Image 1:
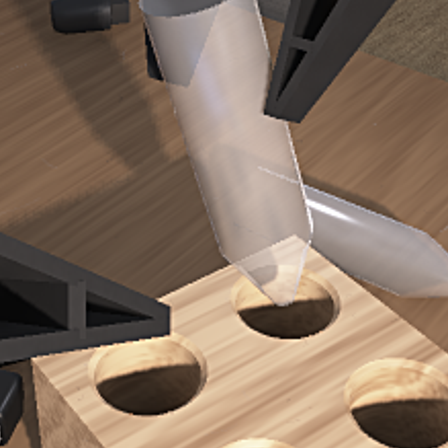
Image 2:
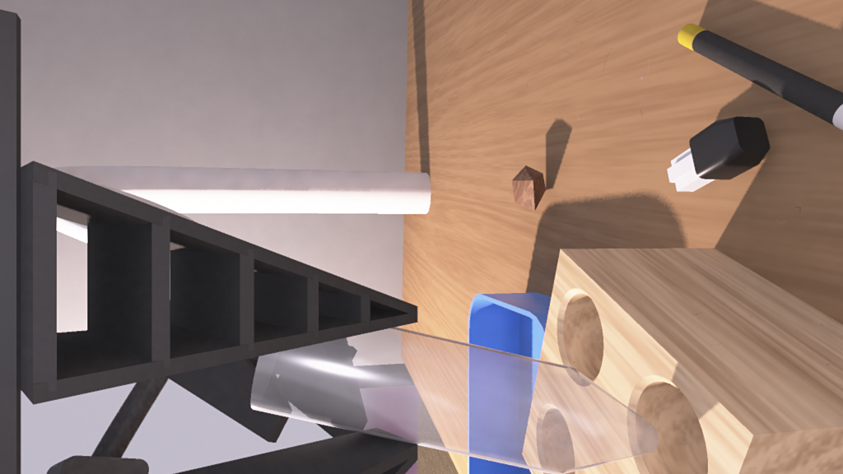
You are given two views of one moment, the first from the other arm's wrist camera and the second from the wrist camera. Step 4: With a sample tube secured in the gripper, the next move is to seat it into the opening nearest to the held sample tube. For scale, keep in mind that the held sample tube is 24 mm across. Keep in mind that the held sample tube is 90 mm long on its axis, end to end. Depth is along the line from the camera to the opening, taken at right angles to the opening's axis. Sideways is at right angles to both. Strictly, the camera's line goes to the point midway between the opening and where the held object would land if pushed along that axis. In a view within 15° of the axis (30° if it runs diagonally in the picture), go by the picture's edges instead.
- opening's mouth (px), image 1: (285, 300)
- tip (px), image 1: (283, 297)
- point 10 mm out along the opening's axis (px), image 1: (288, 271)
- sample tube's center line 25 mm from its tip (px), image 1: (262, 224)
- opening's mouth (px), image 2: (662, 440)
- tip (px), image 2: (651, 438)
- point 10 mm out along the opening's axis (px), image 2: (624, 443)
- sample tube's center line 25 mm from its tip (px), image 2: (548, 416)
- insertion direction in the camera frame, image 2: [0.98, 0.00, 0.22]
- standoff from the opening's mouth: 2.0 mm
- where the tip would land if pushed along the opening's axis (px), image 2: (659, 438)
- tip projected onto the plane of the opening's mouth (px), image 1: (283, 303)
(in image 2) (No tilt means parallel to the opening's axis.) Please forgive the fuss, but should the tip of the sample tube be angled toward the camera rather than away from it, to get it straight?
No
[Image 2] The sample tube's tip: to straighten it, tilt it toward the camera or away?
Away, by 3°.
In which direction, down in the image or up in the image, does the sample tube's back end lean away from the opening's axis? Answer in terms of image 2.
up
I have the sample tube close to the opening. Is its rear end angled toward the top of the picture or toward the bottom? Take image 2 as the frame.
Top
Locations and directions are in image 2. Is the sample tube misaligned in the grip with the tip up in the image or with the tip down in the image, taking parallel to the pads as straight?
down
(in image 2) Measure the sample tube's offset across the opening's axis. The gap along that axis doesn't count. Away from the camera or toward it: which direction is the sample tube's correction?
Toward the camera.
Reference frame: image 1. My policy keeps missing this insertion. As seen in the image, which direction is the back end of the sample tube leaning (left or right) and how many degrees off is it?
Left, 16 degrees
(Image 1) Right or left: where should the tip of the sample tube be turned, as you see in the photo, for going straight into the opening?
left
